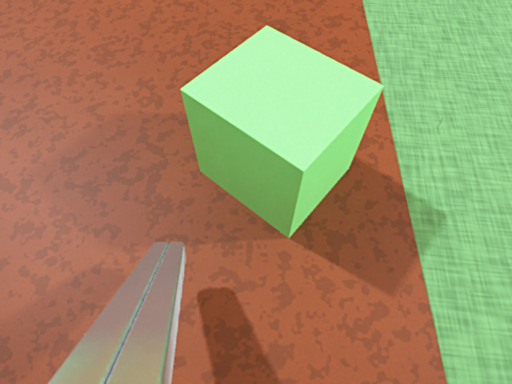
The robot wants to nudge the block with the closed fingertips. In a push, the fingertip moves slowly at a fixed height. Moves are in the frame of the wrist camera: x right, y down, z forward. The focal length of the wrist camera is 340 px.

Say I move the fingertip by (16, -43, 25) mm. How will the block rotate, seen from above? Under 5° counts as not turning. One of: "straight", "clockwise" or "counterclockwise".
clockwise

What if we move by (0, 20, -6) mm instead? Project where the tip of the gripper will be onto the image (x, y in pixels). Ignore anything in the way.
(166, 318)
